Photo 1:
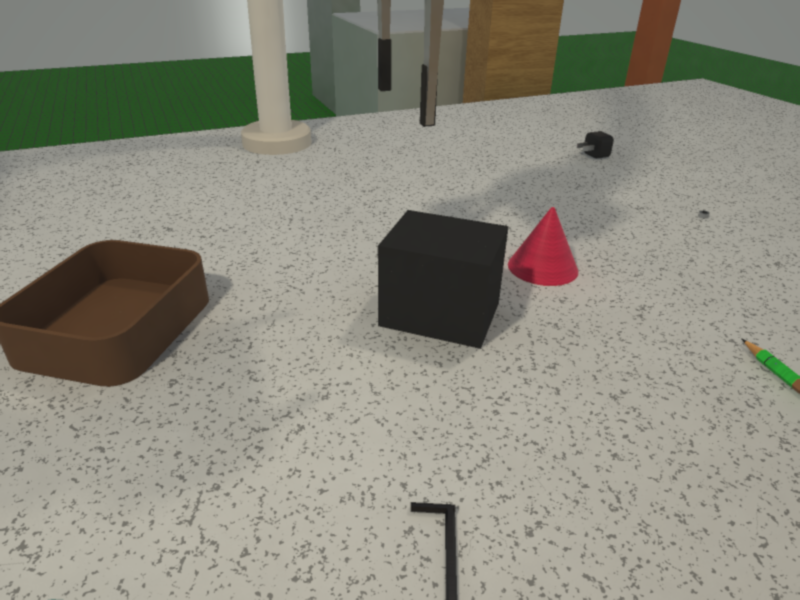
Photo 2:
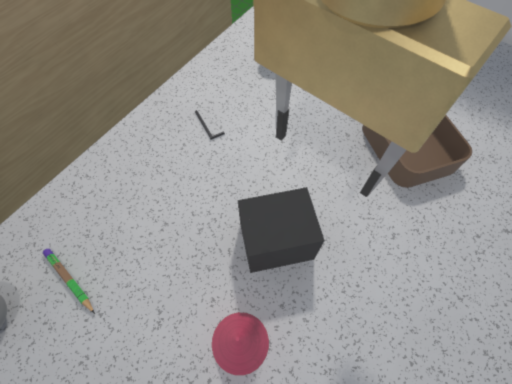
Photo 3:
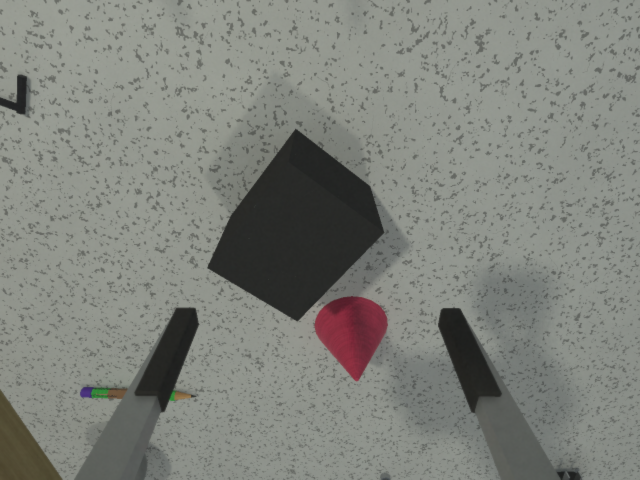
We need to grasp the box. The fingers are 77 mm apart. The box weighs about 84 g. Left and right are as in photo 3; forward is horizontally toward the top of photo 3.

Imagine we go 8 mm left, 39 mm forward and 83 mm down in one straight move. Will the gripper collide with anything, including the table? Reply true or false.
false
